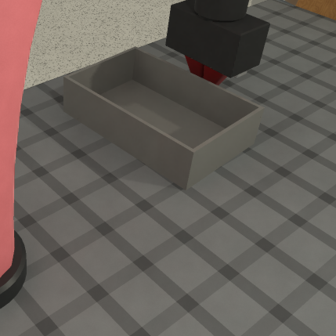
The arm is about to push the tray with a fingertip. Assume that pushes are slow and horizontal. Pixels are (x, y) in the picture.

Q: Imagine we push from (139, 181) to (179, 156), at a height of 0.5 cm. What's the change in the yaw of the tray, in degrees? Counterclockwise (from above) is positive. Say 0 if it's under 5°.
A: 16
